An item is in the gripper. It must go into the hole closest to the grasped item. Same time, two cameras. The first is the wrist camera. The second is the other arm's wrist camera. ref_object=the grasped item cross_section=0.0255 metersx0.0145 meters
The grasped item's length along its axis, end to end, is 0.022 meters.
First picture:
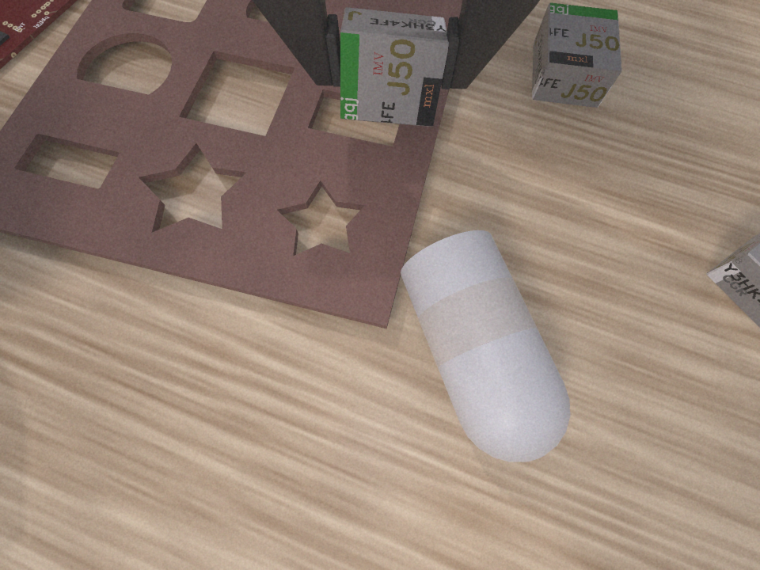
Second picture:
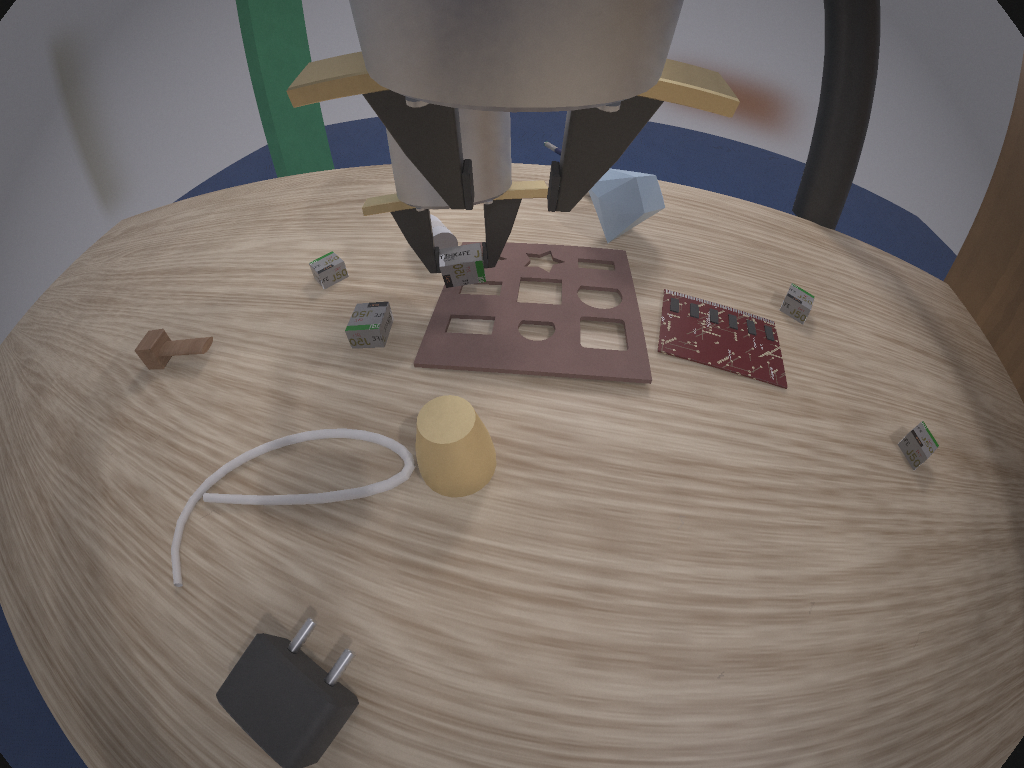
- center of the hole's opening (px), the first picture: (356, 117)
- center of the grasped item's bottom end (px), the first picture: (387, 109)
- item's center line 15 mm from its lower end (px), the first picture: (392, 54)
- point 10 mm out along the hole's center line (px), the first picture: (354, 91)
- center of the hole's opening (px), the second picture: (480, 287)
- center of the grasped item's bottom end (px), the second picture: (465, 276)
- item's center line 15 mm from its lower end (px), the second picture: (461, 261)
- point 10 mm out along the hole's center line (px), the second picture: (479, 274)
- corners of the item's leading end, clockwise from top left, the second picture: (445, 271), (484, 264), (486, 282), (446, 288)
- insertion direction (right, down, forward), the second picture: [0.03, 0.64, 0.77]
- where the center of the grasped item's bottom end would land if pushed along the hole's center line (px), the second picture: (466, 285)
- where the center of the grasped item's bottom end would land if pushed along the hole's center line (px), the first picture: (386, 127)
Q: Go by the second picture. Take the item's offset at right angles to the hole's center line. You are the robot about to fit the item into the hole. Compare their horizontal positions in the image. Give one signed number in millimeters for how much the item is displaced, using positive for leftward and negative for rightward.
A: +9.1 mm
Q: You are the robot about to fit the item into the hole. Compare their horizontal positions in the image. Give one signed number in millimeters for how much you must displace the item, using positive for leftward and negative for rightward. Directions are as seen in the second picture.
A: -9.1 mm
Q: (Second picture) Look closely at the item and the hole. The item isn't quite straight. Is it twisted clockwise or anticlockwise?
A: anticlockwise
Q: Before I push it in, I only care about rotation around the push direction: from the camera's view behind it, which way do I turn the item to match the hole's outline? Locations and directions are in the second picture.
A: Clockwise
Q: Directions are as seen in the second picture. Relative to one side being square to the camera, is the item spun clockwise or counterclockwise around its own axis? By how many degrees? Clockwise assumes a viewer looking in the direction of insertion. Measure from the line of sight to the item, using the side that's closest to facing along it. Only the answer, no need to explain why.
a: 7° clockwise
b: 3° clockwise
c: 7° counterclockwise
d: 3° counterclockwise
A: a
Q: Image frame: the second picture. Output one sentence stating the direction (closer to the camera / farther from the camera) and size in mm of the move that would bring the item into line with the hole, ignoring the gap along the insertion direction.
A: Move it 3.8 mm closer to the camera.
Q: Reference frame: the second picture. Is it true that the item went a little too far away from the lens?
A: Yes
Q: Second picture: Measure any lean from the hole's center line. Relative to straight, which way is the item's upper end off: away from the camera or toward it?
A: Its upper end is off toward the camera.
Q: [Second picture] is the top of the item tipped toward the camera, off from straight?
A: yes
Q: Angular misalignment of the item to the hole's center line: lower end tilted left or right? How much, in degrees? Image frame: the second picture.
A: 4° right
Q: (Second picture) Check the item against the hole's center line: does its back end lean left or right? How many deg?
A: 4° left
